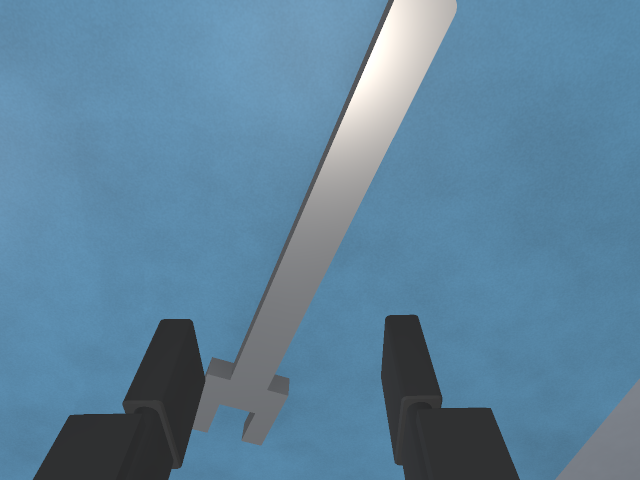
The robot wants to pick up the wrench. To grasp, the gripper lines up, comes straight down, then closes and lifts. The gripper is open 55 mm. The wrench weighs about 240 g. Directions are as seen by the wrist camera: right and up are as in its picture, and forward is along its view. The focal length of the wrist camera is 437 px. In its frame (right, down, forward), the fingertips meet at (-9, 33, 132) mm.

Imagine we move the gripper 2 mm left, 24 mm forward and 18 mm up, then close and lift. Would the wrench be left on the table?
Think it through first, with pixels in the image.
Open fingertips: (212, 283) and (367, 281)
Their height above the table: 5 mm
Way in: clear.
The fingers overlap it by 4 mm from their tips.
Width at the pads: 26 mm
Once gripped, the pads press on it head-on.
Weight: about 240 g
Center of mass: (290, 288), 4 mm horizontally from the middle of where it's gripped
The pads can hold that.
Answer: No

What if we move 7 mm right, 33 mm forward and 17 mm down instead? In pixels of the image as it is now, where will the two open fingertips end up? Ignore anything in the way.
(242, 375) and (389, 373)

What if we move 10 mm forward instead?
(208, 344) and (378, 341)

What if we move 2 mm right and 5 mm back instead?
(203, 355) and (393, 352)

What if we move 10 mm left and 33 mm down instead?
(165, 461) and (348, 458)
